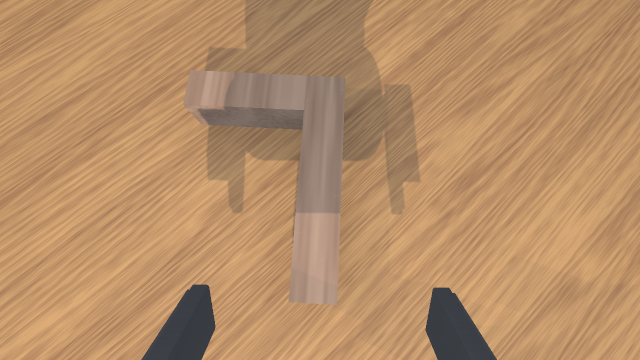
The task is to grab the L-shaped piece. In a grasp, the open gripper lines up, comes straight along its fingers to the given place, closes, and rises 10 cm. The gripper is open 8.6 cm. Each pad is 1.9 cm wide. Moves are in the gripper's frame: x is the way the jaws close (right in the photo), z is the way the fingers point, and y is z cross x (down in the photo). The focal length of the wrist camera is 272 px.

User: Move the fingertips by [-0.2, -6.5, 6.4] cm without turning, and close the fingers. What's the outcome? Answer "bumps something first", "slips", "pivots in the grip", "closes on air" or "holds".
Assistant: holds
